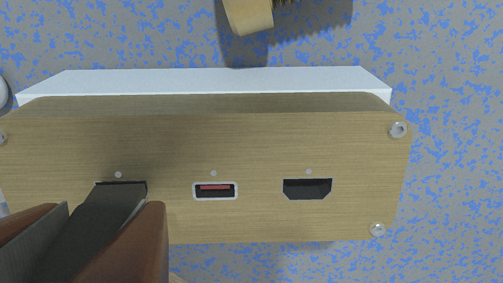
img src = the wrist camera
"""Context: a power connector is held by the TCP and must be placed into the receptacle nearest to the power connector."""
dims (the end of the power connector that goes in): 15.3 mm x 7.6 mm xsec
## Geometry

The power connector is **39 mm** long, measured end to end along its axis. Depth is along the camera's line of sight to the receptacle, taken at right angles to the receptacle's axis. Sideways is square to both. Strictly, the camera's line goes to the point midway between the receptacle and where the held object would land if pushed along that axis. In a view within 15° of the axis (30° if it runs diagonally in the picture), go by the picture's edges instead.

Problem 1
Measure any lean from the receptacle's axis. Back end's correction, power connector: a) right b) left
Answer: b
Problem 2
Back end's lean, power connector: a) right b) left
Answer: a
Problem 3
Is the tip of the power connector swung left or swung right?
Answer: It's swung left.
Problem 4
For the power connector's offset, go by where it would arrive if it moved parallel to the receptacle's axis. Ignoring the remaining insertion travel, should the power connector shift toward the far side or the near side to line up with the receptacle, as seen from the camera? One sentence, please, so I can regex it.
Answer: It should shift toward the far side.
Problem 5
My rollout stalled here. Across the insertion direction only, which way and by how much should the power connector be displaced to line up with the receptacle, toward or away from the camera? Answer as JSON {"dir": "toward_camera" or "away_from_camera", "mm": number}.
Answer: {"dir": "away_from_camera", "mm": 1}
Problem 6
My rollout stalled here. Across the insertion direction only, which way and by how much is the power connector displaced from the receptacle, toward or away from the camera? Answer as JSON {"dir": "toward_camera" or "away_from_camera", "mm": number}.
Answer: {"dir": "toward_camera", "mm": 1}
